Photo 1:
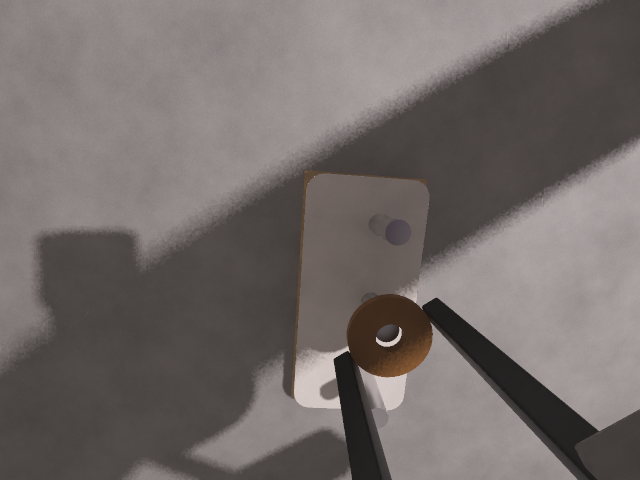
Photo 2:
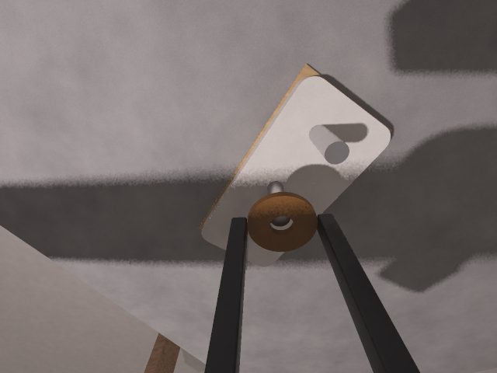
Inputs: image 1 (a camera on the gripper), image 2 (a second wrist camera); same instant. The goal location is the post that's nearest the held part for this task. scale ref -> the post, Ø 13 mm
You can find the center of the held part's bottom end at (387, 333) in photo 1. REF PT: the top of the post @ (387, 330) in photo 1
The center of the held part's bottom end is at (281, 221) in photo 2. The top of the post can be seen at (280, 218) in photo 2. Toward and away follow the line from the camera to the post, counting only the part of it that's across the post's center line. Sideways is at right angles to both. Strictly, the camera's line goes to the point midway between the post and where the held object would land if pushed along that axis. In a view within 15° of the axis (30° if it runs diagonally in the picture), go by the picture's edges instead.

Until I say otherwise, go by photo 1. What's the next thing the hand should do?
It's lined up and straight, so guide it straight on.
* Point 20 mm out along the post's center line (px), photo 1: (399, 351)
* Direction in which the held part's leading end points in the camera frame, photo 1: [-0.03, -0.16, 0.99]
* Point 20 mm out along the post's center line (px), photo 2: (283, 240)
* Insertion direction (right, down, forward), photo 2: [0.03, -0.47, 0.88]
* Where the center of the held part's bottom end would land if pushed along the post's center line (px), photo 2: (280, 218)
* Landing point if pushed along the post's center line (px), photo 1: (386, 331)
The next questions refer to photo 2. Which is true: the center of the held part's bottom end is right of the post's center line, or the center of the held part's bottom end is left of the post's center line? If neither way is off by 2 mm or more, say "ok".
ok
